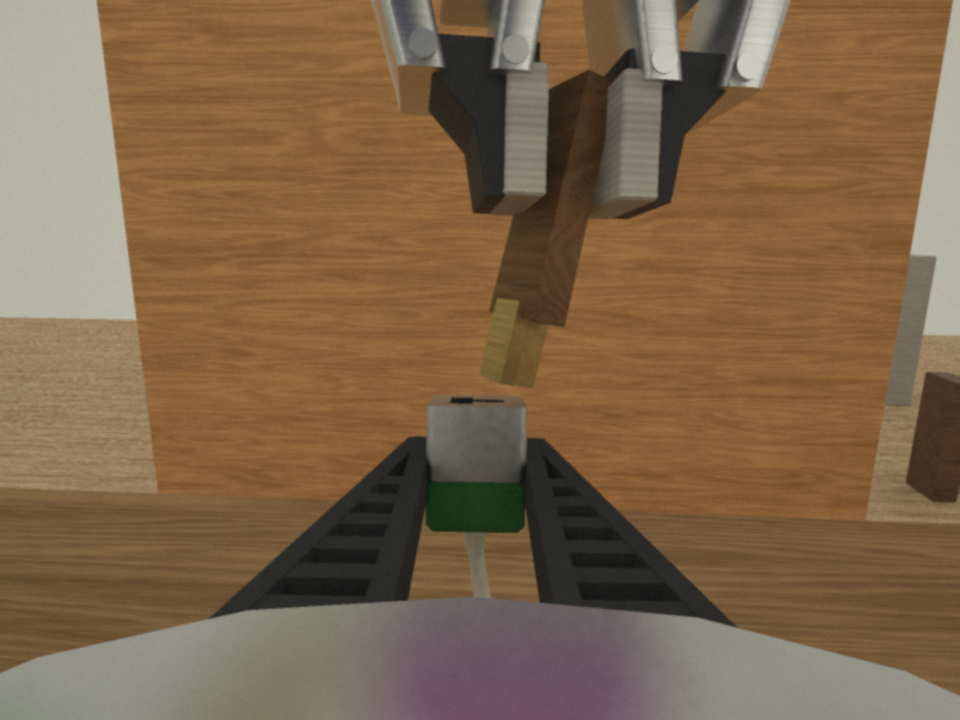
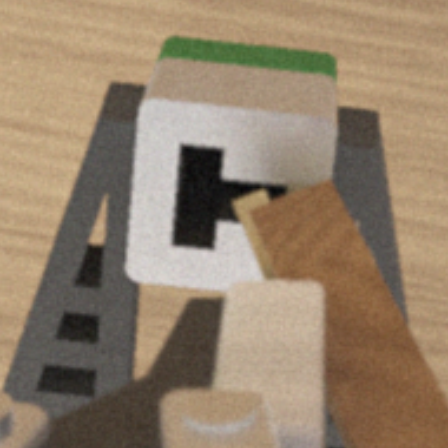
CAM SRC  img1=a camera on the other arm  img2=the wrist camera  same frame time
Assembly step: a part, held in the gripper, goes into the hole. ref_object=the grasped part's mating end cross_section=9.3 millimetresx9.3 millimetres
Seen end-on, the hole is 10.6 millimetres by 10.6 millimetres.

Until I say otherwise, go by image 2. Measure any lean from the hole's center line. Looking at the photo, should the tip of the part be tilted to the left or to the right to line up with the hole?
To the right.

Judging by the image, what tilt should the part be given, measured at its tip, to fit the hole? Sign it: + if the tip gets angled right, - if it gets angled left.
12°

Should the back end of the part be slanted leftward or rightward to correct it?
It should be slanted leftward.

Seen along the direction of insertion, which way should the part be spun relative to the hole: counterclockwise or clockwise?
It should be spun clockwise.

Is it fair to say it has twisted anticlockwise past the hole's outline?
Yes

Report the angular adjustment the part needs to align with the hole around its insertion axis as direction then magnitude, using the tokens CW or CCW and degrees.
CW 25

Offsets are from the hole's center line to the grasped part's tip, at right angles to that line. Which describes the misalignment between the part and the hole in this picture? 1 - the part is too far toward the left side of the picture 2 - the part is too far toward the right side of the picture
2
